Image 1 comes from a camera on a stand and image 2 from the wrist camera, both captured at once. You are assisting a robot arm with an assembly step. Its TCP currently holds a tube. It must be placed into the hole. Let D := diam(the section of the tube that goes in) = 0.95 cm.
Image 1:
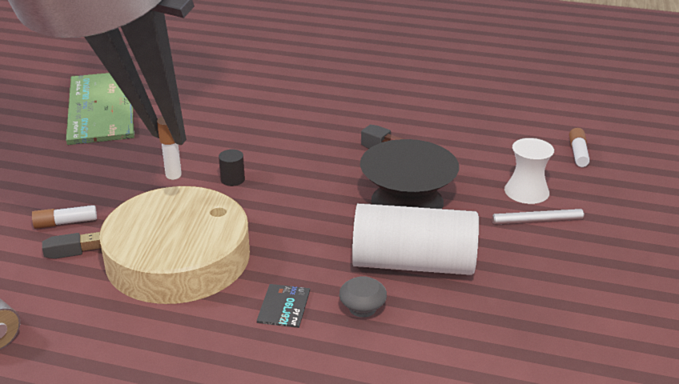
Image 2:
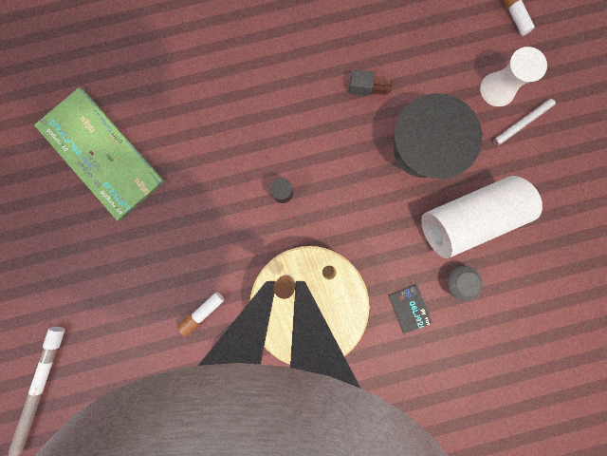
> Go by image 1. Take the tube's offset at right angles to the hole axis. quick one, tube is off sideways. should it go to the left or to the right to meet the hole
to the right

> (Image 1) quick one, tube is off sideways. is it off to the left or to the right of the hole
to the left

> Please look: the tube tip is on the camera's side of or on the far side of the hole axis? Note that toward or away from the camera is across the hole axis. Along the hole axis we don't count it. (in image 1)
Far side

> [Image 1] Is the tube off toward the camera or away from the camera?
away from the camera

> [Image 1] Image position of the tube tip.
(173, 175)

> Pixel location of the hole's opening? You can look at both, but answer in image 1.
(218, 211)

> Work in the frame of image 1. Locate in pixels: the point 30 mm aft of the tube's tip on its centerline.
(168, 132)

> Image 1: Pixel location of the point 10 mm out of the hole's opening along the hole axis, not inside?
(216, 198)

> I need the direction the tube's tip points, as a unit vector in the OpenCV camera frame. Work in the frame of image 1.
[0.00, 0.83, 0.56]

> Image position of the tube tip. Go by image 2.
(288, 280)

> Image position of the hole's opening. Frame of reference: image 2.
(329, 272)

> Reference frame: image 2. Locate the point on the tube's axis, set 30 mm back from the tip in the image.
(285, 286)

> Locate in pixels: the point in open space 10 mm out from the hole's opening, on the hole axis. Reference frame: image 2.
(330, 273)

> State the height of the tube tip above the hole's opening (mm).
18.8 mm

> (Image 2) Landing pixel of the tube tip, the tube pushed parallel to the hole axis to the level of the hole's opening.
(289, 277)

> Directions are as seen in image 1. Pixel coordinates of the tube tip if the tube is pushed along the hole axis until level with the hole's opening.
(176, 201)

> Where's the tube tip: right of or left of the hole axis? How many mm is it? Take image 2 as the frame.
Left, 28.9 mm

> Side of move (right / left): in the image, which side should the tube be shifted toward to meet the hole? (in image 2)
Right
